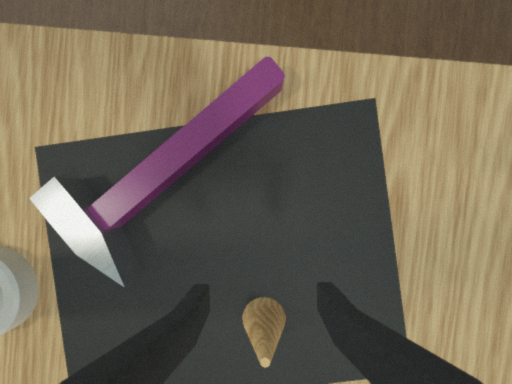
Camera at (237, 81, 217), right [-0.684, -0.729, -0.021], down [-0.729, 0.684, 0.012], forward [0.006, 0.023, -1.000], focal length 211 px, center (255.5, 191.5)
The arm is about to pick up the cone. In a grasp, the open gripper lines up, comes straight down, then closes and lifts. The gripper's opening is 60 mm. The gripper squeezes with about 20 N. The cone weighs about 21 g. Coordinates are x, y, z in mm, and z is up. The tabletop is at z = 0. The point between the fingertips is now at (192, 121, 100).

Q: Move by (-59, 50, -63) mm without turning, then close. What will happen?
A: It's held firmly, and lifts cleanly.
